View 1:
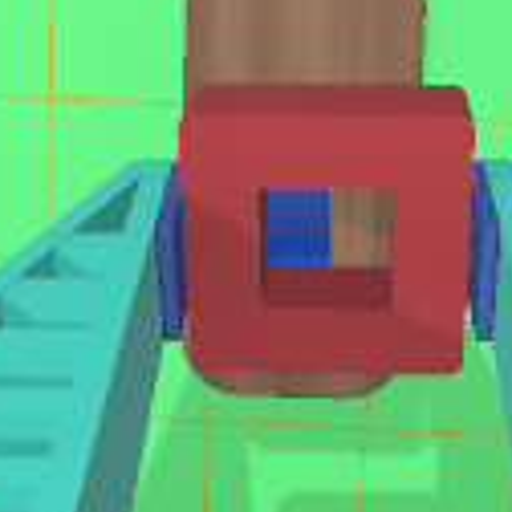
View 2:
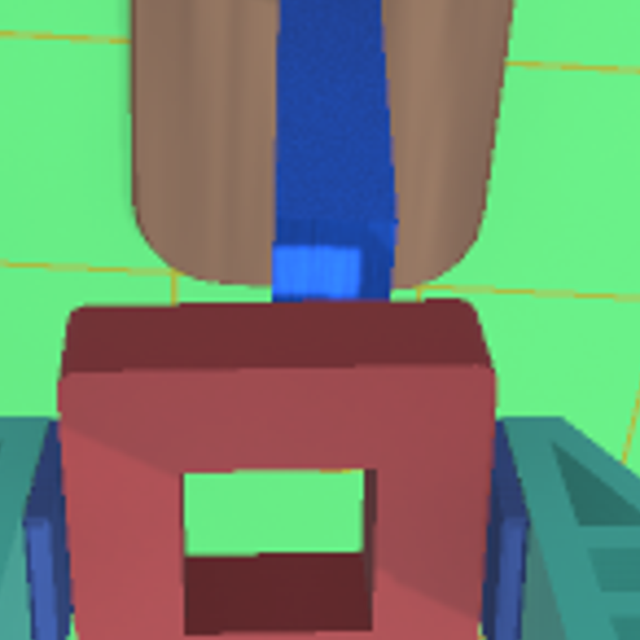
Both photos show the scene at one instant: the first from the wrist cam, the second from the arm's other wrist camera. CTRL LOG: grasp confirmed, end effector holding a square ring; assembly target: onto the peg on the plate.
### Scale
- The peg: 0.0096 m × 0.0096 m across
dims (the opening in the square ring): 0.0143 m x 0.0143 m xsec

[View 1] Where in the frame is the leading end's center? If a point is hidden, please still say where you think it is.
[329, 209]

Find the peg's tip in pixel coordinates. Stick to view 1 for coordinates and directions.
[292, 272]

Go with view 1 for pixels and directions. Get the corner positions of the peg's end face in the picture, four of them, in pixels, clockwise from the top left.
[255, 235], [331, 238], [327, 309], [253, 306]

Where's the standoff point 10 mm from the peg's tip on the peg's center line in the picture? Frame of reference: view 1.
[290, 296]

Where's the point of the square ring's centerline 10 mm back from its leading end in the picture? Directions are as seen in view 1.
[326, 246]

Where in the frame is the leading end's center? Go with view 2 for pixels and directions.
[273, 477]

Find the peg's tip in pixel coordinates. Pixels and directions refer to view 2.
[333, 271]

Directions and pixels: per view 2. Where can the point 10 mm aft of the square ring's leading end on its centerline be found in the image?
[278, 546]

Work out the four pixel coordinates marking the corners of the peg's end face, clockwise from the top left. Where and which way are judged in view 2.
[276, 217], [398, 222], [387, 323], [271, 318]

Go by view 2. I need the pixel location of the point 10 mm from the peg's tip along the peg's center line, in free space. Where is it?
[335, 344]

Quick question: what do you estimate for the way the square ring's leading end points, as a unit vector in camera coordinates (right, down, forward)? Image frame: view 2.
[-0.03, -0.53, 0.84]

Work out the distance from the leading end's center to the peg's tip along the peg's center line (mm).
12.3 mm

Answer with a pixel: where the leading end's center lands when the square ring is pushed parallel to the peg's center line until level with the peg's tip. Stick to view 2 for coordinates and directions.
[275, 384]

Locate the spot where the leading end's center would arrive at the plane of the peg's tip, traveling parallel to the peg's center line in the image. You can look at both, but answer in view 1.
[328, 186]

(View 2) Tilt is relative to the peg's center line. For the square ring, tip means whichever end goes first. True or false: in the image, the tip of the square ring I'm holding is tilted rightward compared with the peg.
False

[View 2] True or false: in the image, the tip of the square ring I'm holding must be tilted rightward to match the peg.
True

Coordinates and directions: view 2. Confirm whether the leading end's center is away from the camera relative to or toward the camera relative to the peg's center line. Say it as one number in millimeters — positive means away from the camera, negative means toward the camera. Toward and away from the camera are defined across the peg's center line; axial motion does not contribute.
11.3

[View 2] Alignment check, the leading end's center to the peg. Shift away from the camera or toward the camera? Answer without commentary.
toward

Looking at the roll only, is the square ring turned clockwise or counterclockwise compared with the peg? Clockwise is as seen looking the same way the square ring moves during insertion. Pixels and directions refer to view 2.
counterclockwise

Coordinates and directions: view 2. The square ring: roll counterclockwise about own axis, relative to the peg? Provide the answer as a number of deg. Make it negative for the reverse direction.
3

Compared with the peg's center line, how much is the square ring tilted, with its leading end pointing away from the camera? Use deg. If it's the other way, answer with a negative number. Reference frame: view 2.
9

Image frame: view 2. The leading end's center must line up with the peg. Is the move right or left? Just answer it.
right

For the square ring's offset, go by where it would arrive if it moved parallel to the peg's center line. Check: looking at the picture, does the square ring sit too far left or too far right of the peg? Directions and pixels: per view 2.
Too far left
